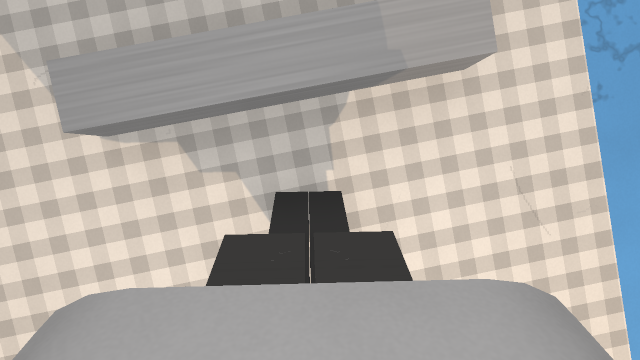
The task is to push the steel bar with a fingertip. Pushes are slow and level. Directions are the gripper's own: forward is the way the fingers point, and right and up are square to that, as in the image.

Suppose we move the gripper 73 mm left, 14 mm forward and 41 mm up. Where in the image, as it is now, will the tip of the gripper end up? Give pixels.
[77, 87]

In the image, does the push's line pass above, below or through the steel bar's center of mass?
Below it

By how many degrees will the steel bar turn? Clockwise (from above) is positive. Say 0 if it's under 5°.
16

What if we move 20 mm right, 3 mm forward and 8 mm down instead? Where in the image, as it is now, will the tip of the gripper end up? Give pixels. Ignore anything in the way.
[367, 234]
